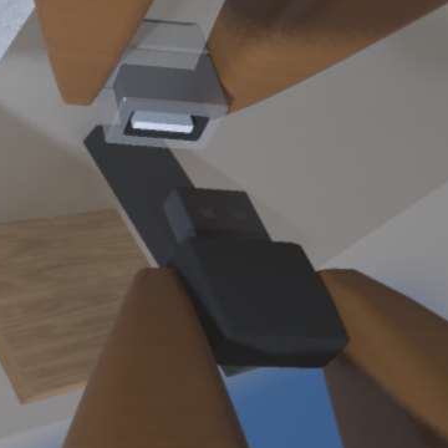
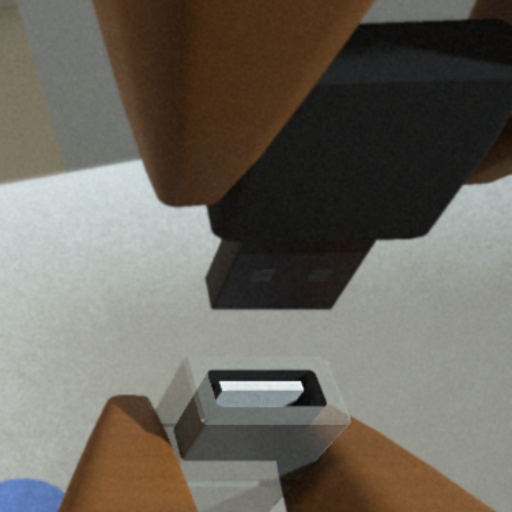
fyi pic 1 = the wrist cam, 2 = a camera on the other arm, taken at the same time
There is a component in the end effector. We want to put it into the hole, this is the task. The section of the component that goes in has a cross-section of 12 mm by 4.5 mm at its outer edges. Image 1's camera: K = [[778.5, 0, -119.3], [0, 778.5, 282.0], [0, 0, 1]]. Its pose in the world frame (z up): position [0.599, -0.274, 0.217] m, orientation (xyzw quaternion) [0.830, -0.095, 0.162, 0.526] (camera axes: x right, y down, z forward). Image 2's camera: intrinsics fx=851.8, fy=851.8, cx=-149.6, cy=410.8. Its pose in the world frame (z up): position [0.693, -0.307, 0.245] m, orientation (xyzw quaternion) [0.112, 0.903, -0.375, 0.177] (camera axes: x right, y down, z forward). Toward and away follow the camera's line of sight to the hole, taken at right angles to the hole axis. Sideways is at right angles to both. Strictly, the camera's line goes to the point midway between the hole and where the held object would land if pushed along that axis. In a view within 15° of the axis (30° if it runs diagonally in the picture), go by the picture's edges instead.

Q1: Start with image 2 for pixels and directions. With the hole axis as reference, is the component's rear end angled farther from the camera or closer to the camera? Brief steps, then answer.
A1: If it were straight, the component would be seen about 49° from end-on
It's seen about 42° from end-on
Its rear end leans 49 - 42 = 7° closer to the camera, so its tip points farther from the camera
Final answer: Closer

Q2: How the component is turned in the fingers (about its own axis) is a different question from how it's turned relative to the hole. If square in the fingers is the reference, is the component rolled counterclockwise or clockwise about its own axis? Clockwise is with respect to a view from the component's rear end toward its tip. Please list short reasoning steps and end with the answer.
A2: Across its tip, its midline runs from (207, 294) to (327, 293)
Square in the fingers, that would run from (209, 301) to (324, 286)
So it's rolled about 10° clockwise
Final answer: Clockwise

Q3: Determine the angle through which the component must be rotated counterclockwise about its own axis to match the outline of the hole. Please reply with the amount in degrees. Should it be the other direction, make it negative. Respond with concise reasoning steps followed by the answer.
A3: Across its tip, its midline runs from (207, 294) to (327, 293)
Matched to the hole, that would run from (208, 297) to (326, 290)
So it's rolled about 4° clockwise
Final answer: 4
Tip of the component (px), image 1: (203, 198)
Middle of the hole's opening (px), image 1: (165, 126)
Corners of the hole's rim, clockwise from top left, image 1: (132, 110), (211, 117), (198, 141), (121, 135)
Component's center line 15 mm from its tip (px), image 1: (238, 270)
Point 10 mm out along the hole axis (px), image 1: (177, 169)
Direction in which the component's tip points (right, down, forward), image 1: [-0.07, -0.76, 0.65]
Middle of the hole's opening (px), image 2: (266, 387)
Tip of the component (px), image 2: (266, 294)
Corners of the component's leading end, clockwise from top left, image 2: (203, 277), (322, 276), (332, 311), (210, 311)
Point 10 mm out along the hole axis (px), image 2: (306, 332)
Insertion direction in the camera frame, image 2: [-0.02, 0.56, 0.83]
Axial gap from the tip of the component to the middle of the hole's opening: 12.8 mm
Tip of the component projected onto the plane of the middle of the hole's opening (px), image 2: (220, 368)
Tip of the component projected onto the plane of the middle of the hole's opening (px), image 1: (187, 141)

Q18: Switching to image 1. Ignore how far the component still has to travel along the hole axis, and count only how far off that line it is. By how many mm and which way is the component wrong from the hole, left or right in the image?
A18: 2.5 mm right
